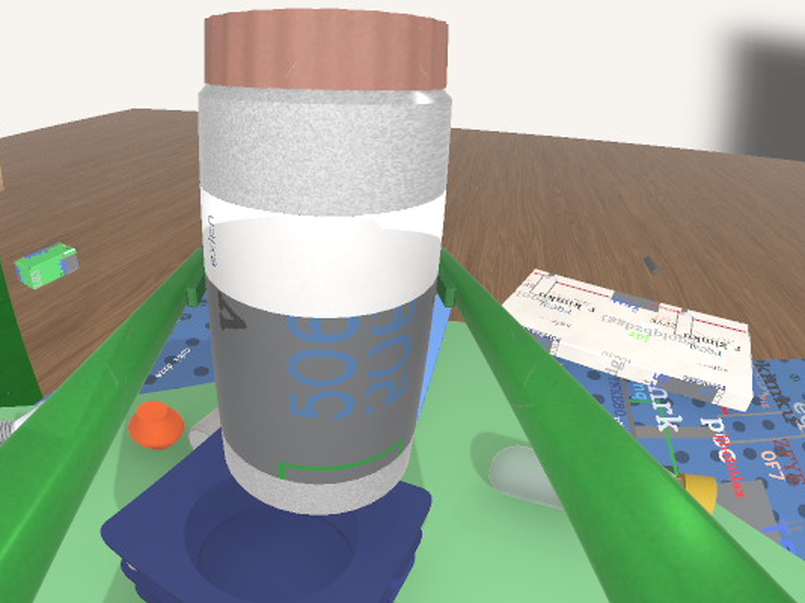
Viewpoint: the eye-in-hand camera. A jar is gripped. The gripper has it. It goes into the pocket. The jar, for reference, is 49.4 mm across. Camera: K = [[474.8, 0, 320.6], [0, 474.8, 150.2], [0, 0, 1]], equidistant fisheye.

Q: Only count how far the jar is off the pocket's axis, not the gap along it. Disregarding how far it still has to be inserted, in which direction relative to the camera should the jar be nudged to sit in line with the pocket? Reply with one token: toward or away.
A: toward
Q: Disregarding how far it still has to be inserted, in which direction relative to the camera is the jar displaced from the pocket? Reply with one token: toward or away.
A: away
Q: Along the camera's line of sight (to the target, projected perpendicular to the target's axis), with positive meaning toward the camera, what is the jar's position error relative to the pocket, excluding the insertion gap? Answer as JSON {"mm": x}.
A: {"mm": -8.6}
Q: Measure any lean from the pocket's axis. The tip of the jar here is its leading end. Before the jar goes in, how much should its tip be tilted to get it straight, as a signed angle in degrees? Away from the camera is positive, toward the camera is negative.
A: +2.0°
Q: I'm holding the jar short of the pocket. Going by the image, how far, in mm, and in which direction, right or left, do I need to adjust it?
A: 14.5 mm, left
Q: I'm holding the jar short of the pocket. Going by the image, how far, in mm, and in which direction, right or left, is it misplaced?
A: 14.5 mm, right
